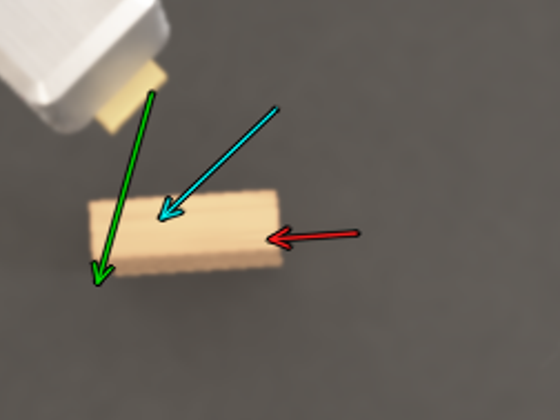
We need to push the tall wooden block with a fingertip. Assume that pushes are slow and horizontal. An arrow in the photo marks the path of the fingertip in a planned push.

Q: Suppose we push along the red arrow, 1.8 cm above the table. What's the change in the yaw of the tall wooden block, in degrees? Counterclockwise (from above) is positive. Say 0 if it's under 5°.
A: 0
